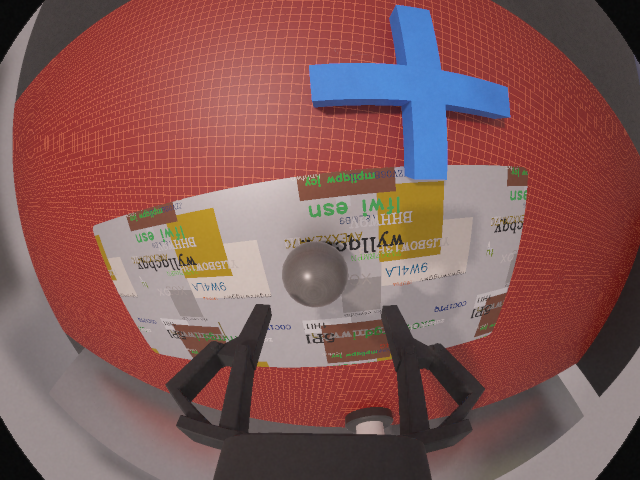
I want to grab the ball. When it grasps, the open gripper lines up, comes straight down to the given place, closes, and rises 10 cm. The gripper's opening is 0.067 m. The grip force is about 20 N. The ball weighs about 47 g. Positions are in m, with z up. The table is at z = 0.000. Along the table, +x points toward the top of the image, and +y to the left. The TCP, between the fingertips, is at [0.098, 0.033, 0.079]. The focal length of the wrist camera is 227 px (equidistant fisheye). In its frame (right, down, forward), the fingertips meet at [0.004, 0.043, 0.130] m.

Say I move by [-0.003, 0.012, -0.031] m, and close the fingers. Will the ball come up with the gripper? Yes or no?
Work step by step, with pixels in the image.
Open fingertips: [265, 286] and [356, 287]
Their height above the table: 0.047 m
Way in: clear.
The fingers overlap it by 0.006 m from their tips.
They meet a corner or a slope.
That's too steep for friction to hold.
Answer: No

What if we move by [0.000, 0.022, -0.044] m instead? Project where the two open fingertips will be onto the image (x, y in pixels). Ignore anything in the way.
[255, 273] and [341, 275]

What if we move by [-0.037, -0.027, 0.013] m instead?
[315, 366] and [414, 361]

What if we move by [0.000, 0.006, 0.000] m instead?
[262, 310] and [372, 311]

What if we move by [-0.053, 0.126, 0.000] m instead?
[151, 338] and [210, 352]

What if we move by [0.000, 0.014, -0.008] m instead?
[253, 301] and [357, 304]

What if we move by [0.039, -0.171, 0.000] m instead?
[524, 252] and [566, 250]

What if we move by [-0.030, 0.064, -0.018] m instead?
[205, 318] and [284, 326]

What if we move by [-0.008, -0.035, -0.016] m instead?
[328, 306] and [422, 303]
